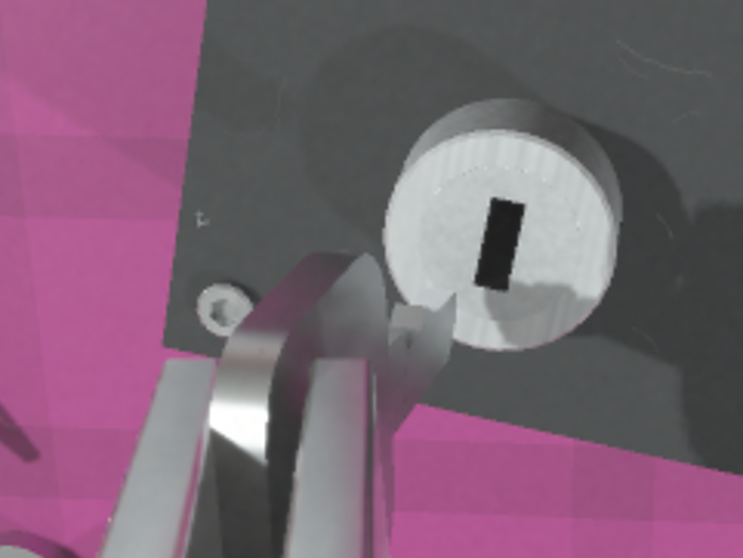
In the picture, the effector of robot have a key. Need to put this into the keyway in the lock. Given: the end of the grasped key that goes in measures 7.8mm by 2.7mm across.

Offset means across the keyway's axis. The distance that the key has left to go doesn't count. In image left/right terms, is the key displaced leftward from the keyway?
Yes

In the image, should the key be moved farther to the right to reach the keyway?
Yes
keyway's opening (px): (499, 245)

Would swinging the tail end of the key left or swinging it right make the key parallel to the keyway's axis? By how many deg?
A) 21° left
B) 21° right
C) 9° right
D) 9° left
C
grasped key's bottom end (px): (440, 302)
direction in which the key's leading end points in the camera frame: [0.23, -0.45, 0.86]
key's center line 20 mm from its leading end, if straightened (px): (408, 405)

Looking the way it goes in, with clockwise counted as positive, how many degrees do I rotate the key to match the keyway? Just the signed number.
+12

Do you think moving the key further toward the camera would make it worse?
No

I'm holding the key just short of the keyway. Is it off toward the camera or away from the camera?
It's off away from the camera.
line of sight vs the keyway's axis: 22°
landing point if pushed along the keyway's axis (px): (449, 273)

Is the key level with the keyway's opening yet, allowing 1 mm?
no
